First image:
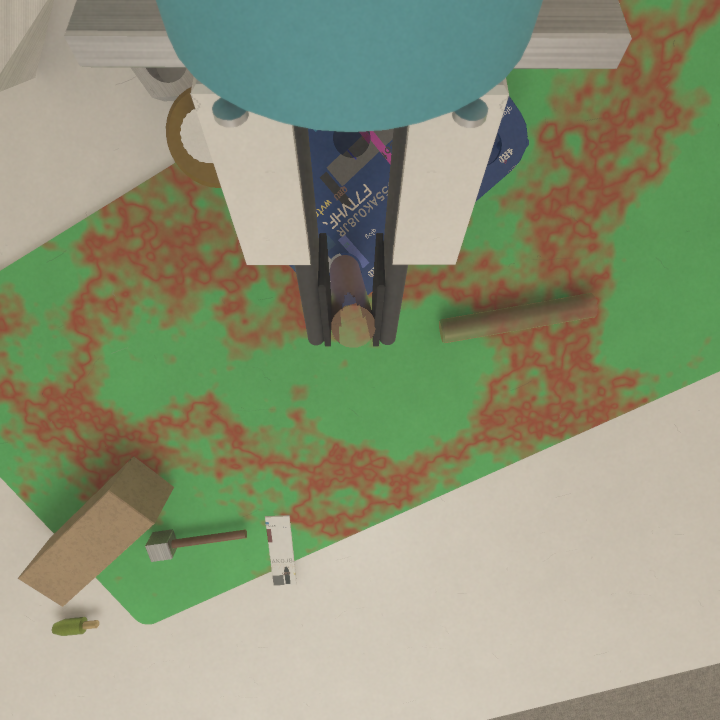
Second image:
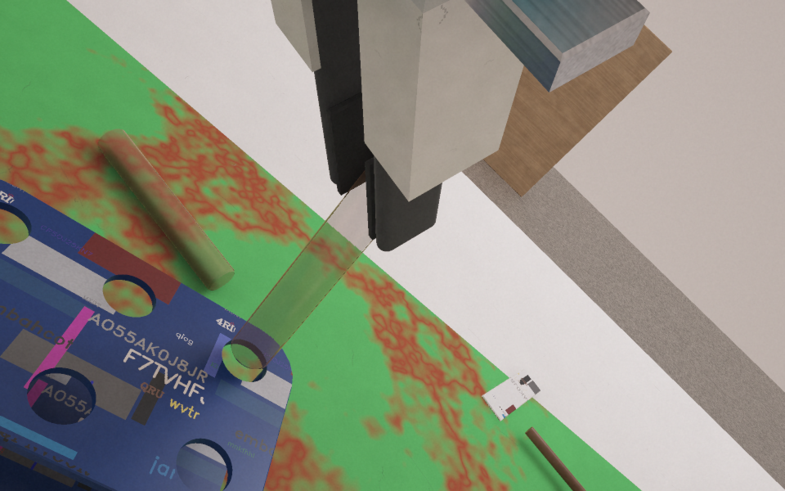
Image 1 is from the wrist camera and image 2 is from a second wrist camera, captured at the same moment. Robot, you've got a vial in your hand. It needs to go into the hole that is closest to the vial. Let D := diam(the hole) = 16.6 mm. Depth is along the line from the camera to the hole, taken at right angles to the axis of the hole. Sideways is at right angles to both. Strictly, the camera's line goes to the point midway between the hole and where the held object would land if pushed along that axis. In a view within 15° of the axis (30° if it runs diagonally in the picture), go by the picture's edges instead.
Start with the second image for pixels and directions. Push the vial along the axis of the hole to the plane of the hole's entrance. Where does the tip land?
(242, 360)

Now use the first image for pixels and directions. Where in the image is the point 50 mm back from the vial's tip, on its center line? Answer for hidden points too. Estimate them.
(348, 296)

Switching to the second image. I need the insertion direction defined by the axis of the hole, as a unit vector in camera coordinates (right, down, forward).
[-0.60, 0.64, 0.48]

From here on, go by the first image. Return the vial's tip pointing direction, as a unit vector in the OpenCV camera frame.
[-0.06, -0.37, 0.93]

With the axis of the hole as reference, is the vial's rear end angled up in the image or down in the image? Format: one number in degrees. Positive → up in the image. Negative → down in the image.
-1

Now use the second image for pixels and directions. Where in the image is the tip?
(249, 353)

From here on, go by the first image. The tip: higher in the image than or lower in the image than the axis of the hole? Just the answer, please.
higher

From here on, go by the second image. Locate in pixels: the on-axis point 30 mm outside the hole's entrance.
(293, 306)

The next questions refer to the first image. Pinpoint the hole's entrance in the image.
(344, 269)

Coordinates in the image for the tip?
(344, 269)

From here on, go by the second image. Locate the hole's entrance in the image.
(245, 360)

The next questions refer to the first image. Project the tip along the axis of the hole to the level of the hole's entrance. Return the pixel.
(344, 267)

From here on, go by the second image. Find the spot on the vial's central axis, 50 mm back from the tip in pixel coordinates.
(333, 249)
